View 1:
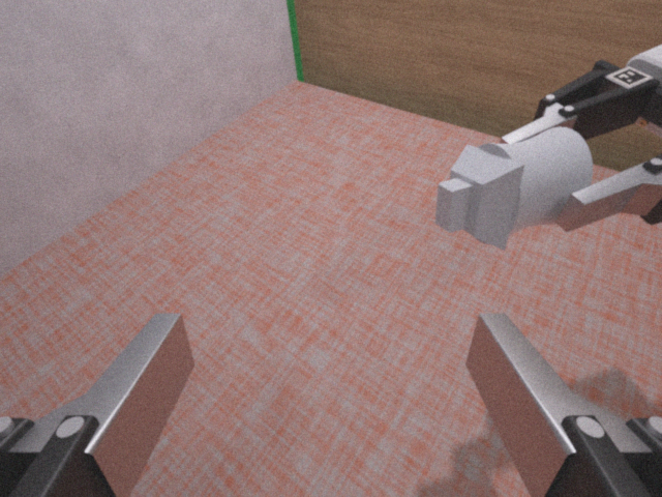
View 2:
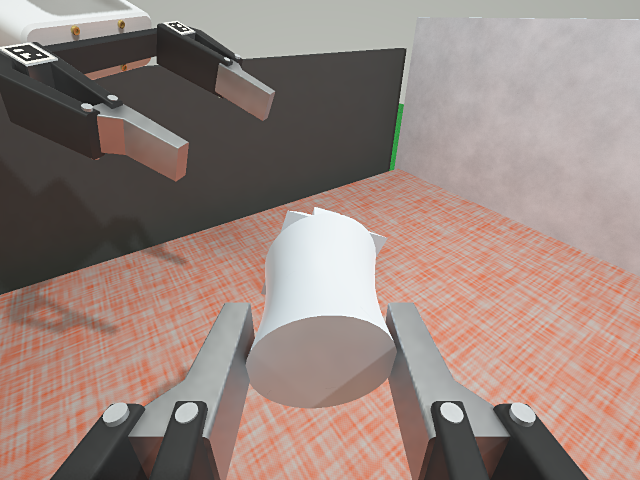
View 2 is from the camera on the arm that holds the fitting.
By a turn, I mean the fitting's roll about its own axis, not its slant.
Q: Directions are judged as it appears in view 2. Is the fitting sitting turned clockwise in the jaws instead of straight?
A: Yes
